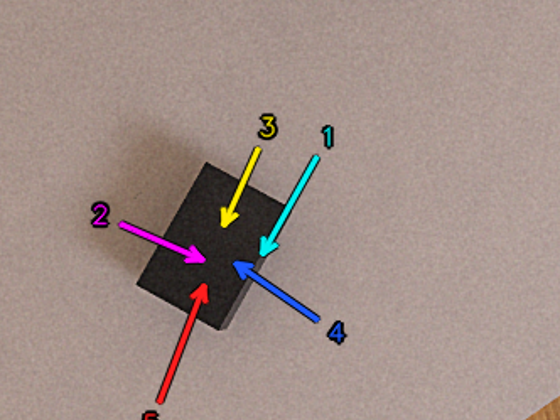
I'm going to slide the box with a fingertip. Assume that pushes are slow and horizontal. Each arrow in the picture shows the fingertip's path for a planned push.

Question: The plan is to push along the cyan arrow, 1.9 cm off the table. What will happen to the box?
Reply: It slides, and turns clockwise by about 30° (seen from above).
